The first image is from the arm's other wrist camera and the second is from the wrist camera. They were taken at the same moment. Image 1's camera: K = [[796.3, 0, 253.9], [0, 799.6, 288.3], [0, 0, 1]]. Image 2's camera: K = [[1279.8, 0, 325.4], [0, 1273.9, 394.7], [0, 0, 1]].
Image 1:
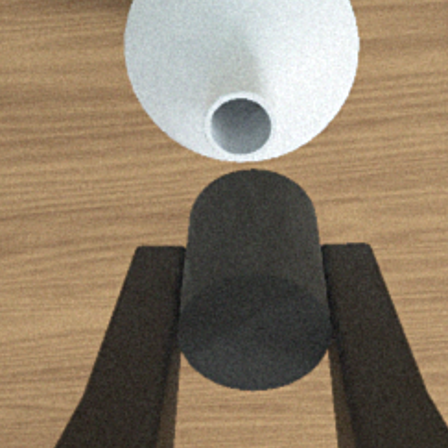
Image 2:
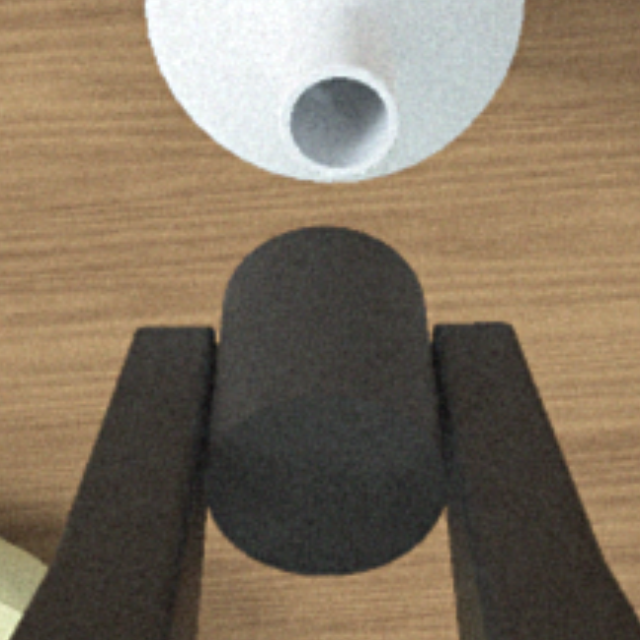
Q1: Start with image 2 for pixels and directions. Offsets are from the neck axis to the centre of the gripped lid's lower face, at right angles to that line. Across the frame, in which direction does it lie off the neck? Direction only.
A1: left
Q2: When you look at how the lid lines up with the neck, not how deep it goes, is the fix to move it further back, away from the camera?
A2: No
